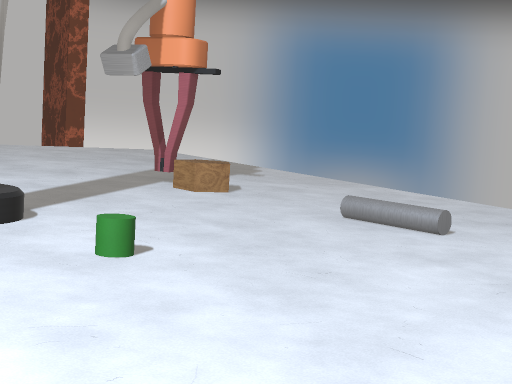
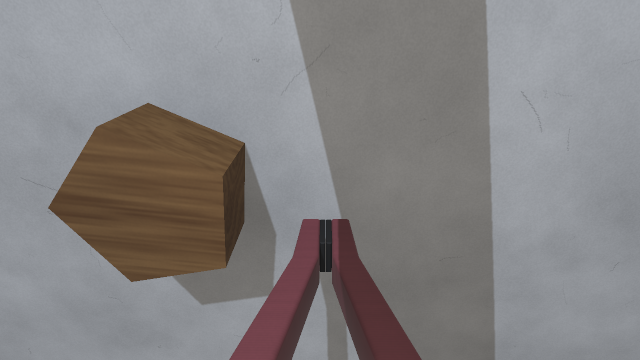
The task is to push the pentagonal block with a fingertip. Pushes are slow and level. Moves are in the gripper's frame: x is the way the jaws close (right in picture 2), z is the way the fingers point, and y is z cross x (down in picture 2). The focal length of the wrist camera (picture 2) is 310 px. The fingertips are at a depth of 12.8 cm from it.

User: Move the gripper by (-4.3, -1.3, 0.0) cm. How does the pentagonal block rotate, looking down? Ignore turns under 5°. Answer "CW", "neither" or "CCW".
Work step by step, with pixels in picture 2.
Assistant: The push goes from (325, 233) to (216, 205).
In picture 2, it goes mostly left.
The center of mass is at (166, 195).
The push's line passes through the center of mass.
Pushing left, through the center of mass, slides it with almost no turn.
Answer: neither
